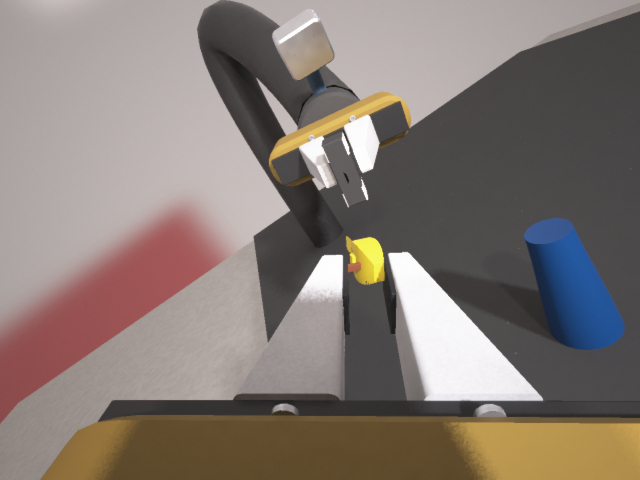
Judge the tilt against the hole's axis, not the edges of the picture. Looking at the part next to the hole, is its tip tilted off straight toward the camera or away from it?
Its tip is tilted off away from the camera.
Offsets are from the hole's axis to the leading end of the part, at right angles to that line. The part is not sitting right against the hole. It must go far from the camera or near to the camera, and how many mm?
Near to the camera, by 6 mm.
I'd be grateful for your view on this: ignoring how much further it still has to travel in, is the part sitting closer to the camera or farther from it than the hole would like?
farther
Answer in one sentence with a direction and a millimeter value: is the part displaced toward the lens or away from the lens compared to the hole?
It is displaced 6 mm away from the lens.
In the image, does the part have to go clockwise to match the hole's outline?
No.
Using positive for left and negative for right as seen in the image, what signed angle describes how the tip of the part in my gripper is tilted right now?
19°
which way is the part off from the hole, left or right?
left
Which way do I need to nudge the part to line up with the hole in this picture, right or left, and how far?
Right, 1 mm
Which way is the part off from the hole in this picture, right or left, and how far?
Left, 1 mm
